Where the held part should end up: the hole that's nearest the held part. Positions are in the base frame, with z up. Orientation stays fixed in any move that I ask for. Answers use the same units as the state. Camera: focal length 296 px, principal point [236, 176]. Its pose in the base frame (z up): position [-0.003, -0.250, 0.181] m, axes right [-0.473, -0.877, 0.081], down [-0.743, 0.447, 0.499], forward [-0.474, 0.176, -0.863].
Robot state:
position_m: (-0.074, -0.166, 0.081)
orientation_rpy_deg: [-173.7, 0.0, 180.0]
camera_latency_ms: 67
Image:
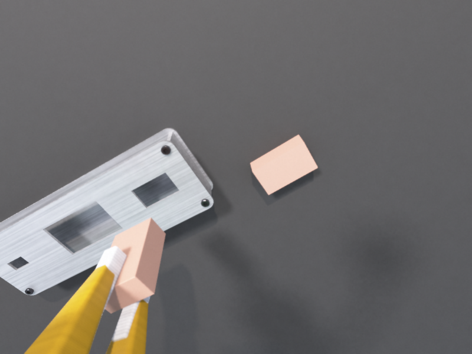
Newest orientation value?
[-173.7, 0.0, 180.0]

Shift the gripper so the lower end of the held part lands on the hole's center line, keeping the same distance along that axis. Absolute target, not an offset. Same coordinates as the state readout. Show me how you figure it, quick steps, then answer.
Now at (-0.074, -0.166, 0.081)
Move by (0.001, -0.003, 0.000)
x: -0.074 + 0.001 = -0.073
y: -0.166 - 0.003 = -0.169
z: 0.081 + 0.000 = 0.081
Answer: (-0.073, -0.169, 0.081)
